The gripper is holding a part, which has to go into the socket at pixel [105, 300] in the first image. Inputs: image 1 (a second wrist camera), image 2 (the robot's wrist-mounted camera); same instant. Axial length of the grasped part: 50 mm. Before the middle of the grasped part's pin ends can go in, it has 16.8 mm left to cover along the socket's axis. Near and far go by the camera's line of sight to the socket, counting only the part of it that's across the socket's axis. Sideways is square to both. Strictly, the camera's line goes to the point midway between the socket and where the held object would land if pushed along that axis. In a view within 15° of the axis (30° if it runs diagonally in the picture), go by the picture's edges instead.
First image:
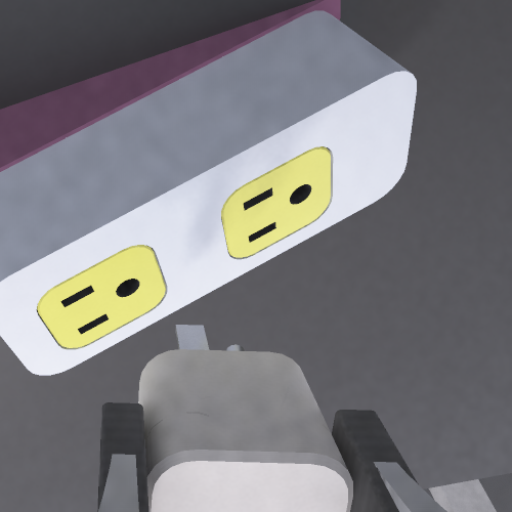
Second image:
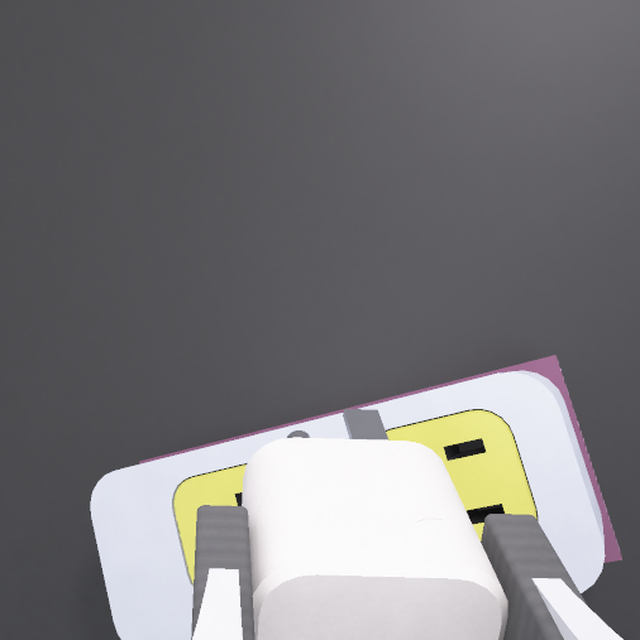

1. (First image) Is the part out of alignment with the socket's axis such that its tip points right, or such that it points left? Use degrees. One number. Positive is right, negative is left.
+12
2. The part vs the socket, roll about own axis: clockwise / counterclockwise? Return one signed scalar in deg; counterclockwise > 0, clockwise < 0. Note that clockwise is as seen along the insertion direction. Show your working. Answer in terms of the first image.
Across its tip, its midline runs from (174, 350) to (244, 352)
Matched to the socket, that would run from (176, 362) to (243, 340)
So it's rolled about 23° clockwise
So: -23
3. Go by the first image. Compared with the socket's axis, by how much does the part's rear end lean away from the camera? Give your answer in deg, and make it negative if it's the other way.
-33
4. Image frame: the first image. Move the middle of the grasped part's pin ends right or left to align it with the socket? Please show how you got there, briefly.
Tip at (209, 351), socket at (105, 300)
Gap along the axis ≈ 16.8 mm
Pushed straight in, it lands at (175, 299)
Its miss has a component of 60.4 px right
Scale that way ≈ 4.18 px/mm
Offset = 60.4 / 4.18 = 14.4 mm
So: left
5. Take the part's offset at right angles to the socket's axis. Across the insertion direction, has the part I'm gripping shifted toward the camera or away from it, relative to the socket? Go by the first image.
It has shifted away from the camera.
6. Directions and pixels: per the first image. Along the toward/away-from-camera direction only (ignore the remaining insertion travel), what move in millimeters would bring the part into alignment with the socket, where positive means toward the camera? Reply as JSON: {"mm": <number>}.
{"mm": 15.5}
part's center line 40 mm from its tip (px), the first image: (237, 470)
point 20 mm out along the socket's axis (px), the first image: (143, 368)
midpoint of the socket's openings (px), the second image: (448, 487)
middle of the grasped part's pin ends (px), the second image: (329, 440)
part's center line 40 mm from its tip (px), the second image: (364, 586)
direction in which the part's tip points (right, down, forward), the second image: [0.01, -0.36, 0.93]
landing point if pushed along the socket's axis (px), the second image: (353, 433)
